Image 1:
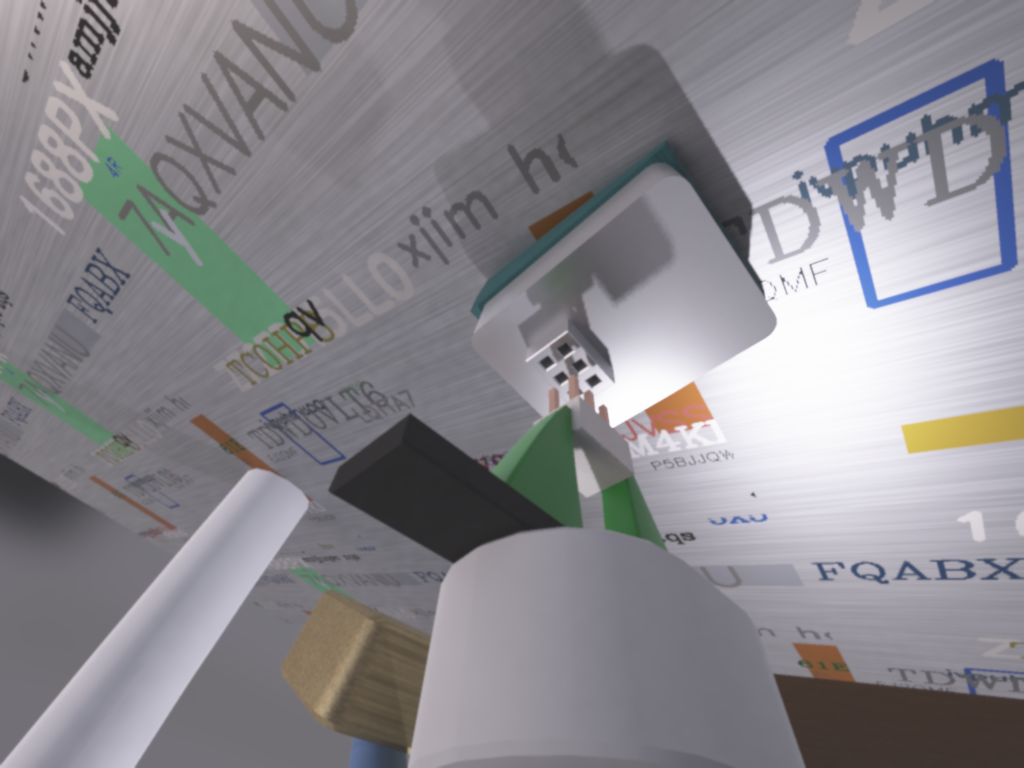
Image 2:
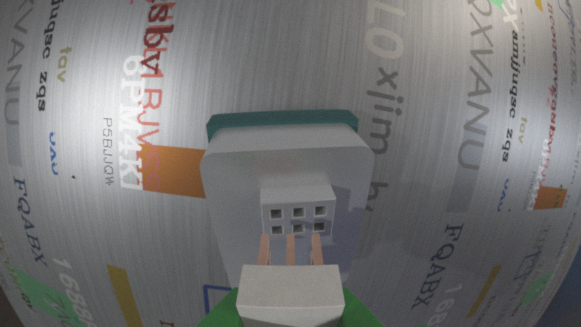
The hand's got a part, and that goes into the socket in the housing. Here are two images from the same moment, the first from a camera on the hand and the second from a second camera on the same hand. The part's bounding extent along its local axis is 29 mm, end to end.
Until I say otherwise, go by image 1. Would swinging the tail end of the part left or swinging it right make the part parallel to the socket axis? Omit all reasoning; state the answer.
Left

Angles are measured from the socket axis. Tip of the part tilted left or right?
Left

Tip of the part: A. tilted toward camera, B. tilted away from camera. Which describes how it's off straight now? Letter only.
A

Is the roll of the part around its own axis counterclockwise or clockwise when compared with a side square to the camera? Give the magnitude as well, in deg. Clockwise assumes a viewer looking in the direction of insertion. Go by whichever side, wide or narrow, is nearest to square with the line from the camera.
34° counterclockwise

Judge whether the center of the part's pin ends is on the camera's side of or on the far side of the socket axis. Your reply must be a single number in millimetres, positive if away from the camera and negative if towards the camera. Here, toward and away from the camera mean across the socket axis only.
3

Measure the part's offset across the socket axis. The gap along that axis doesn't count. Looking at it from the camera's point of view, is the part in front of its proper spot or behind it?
behind
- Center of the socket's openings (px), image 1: [570, 372]
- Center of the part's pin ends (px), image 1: [578, 399]
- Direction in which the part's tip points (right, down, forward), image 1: [0.05, -0.64, 0.77]
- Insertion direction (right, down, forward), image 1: [0.10, -0.56, 0.82]
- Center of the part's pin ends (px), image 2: [290, 245]
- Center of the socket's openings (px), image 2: [298, 221]
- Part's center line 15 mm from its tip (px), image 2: [290, 281]
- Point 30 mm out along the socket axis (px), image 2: [312, 290]
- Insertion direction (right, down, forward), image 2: [-0.10, -0.47, 0.87]
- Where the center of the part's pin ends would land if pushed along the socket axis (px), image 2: [287, 222]
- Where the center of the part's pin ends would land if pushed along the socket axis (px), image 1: [578, 380]

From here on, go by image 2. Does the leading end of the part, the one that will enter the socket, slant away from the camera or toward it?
away

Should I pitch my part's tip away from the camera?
No.
